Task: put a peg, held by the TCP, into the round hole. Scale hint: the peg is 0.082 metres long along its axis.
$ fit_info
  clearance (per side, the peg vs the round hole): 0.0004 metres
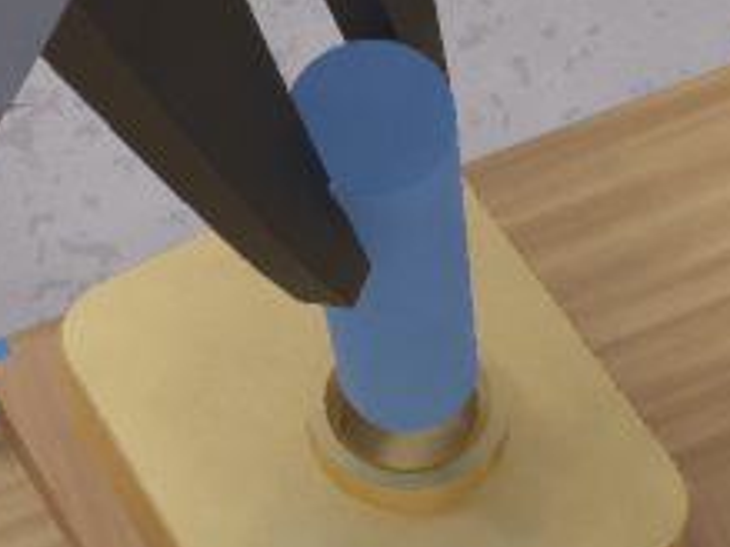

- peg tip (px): (408, 365)
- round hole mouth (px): (407, 399)
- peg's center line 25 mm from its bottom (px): (398, 300)
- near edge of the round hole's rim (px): (407, 462)
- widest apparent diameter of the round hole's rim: 143 px
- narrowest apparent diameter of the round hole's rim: 124 px
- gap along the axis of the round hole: 9.6 mm
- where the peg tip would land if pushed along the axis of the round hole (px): (407, 399)
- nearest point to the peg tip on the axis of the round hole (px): (408, 364)

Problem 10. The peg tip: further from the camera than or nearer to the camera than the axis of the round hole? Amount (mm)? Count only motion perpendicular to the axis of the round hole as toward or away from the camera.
0.1 mm nearer

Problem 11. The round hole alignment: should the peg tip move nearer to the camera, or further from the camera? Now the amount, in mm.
0.1 mm further

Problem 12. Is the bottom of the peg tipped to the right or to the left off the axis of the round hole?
right

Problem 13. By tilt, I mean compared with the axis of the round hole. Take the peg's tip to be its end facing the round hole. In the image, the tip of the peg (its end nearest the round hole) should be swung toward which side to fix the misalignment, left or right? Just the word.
left

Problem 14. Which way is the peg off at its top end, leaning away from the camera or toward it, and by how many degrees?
Toward the camera, 11°

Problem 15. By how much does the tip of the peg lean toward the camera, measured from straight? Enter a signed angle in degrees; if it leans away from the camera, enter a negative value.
-11°
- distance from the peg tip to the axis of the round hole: 0.1 mm
